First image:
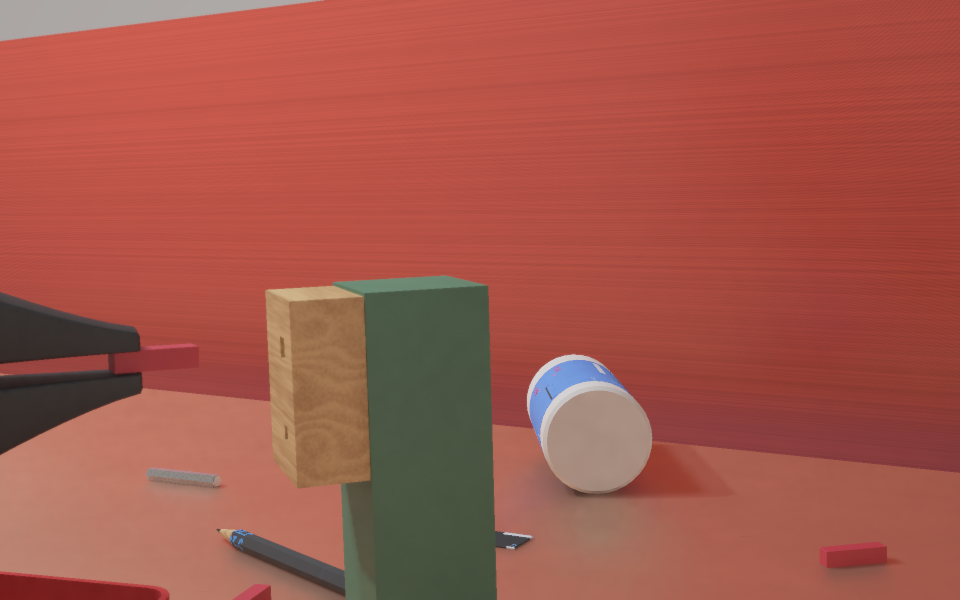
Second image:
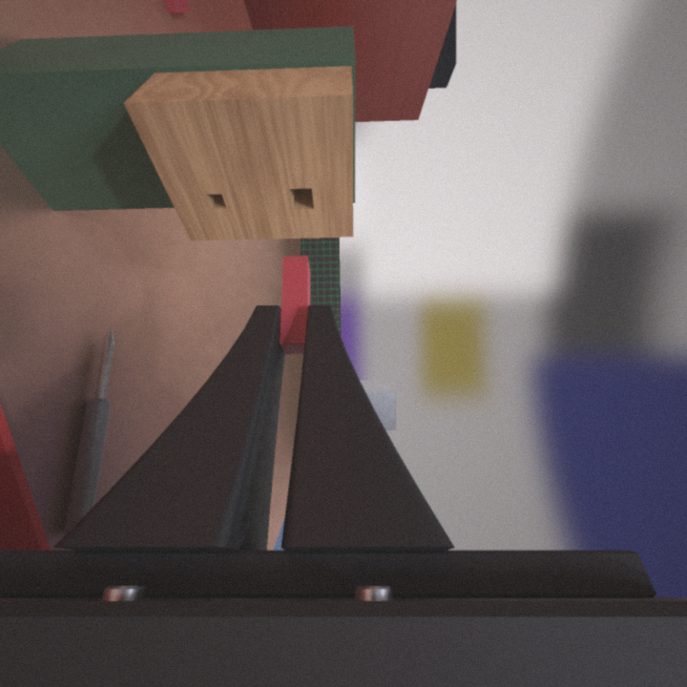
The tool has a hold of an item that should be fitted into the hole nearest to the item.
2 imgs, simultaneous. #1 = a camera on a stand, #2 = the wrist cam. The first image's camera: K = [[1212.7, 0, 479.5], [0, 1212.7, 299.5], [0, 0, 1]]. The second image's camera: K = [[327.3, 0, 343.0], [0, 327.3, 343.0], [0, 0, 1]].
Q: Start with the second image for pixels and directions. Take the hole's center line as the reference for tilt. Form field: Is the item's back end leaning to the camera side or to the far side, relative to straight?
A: The back end leans 12° to the far side.

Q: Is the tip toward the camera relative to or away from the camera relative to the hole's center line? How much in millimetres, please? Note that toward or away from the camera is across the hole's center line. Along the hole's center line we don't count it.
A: Away, 2.9 mm

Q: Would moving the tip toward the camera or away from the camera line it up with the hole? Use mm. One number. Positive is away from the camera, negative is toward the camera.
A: -2.9

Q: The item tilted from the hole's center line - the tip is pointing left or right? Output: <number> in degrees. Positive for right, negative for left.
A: -5

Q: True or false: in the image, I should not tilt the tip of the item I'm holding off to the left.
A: True
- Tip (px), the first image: (195, 355)
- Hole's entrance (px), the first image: (282, 348)
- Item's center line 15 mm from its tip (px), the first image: (150, 358)
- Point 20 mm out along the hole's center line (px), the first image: (223, 352)
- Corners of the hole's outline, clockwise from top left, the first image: (279, 335), (284, 338), (285, 360), (280, 357)
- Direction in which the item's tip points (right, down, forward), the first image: [0.85, -0.05, 0.53]
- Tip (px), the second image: (297, 263)
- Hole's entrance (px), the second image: (302, 199)
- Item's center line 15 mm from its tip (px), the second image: (296, 307)
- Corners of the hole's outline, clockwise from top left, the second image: (289, 188), (311, 188), (314, 208), (292, 209)
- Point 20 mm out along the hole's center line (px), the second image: (297, 235)
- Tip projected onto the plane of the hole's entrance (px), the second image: (304, 207)
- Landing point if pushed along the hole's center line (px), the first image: (284, 348)

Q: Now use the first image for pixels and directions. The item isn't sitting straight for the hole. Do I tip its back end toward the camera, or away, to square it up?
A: Away

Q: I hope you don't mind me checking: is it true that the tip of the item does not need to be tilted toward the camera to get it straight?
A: No
